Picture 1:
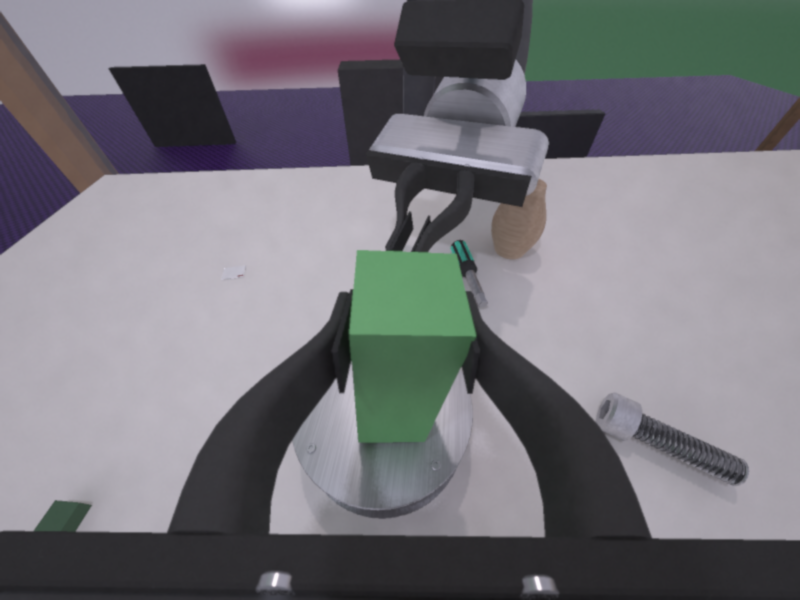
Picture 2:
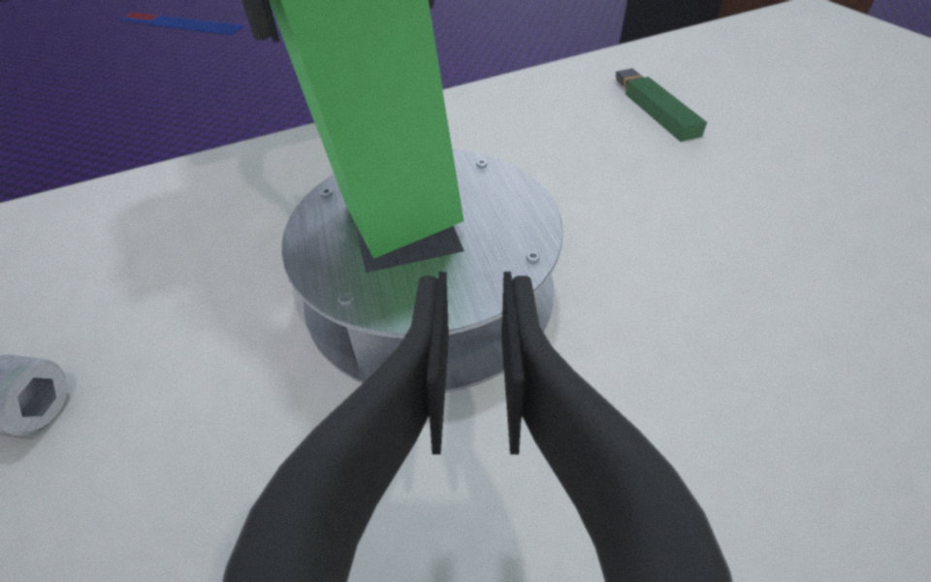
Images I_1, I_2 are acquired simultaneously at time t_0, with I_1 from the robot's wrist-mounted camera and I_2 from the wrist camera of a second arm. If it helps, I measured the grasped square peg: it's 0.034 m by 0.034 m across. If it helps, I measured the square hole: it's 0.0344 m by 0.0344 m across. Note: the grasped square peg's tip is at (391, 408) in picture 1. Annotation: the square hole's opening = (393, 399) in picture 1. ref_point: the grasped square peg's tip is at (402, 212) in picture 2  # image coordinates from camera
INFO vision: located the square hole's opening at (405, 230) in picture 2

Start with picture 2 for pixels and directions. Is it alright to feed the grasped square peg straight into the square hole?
Not yet. Swing the grasped square peg's tail end 6° right, pivoting on its lower end. Roll it 9° clockwise, as seen from its tail end. Shift the grasped square peg 6.5 mm toward the camera. Then push it straight in.
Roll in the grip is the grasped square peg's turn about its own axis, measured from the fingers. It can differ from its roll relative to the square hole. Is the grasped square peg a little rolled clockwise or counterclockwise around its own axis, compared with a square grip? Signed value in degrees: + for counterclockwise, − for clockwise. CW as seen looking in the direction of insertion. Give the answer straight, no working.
3
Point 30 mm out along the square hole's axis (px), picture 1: (392, 374)
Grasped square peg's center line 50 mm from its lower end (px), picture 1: (398, 363)
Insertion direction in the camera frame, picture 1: [0.02, 0.67, 0.75]
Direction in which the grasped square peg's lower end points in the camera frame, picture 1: [-0.08, 0.65, 0.75]
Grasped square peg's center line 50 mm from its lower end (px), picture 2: (366, 81)
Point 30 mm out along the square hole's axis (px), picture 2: (395, 158)
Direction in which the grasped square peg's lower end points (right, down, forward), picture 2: [0.12, 0.65, 0.75]
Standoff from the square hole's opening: 3.1 mm
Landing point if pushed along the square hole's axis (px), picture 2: (403, 218)
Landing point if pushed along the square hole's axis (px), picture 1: (391, 411)
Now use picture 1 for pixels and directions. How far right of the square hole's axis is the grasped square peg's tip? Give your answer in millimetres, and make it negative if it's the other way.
-1.9
